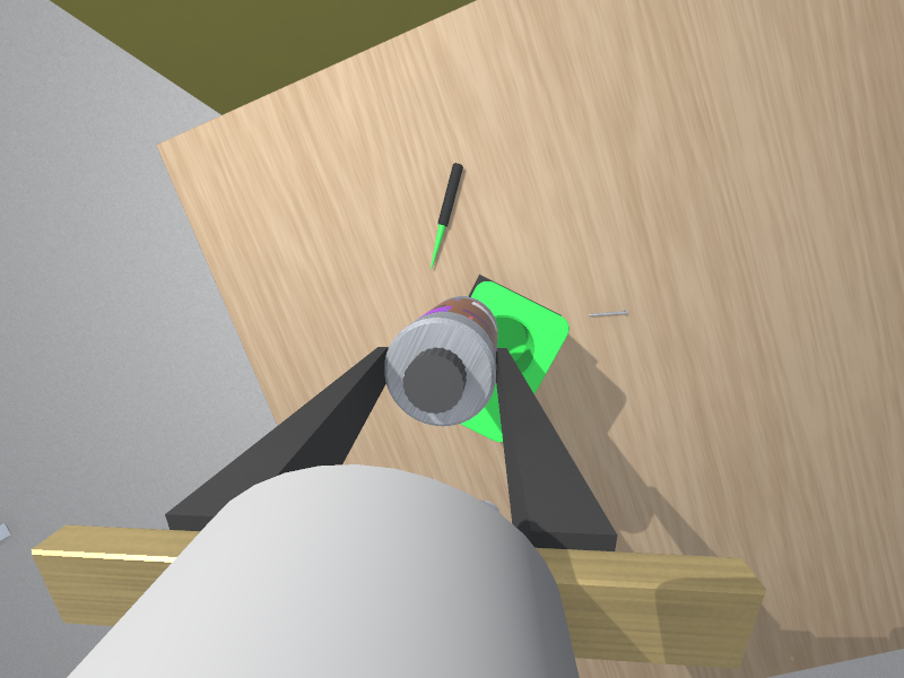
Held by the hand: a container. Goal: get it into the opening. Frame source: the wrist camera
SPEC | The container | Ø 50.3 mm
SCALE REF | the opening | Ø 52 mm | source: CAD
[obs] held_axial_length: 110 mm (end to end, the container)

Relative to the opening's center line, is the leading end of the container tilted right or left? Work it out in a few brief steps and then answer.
Leading end at [462, 330]
50 mm back along its center line: [453, 348]
If it were straight, that would be at [458, 342]
The difference has a component of 5.8 px left
At about 1.74 px/mm, that's 5.8 / 1.74 = 3.3 mm
Its back end leans asin(3.3 / 50) = 4° that way, so its leading end points right
Answer: Right
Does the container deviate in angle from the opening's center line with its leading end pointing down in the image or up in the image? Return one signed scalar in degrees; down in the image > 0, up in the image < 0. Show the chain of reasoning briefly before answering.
Leading end at [462, 330]
50 mm back along its center line: [453, 348]
If it were straight, that would be at [458, 342]
The difference has a component of 5.7 px down in the image
At about 1.72 px/mm, that's 5.7 / 1.72 = 3.3 mm
Its back end leans asin(3.3 / 50) = 4° that way, so its leading end points up in the image
Answer: -4
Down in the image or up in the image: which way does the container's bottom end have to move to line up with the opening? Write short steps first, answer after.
Leading end at [462, 330], opening at [502, 349]
Gap along the axis ≈ 32.5 mm
Pushed straight in, it lands at [464, 325]
Its miss has a component of 23.4 px up in the image
Scale that way ≈ 1.22 px/mm
Offset = 23.4 / 1.22 = 19.2 mm
Answer: Down
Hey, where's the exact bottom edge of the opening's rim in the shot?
[501, 380]
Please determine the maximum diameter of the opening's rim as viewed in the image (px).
64
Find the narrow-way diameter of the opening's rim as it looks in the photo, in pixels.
62
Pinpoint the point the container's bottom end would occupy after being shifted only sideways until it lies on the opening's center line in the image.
[505, 357]
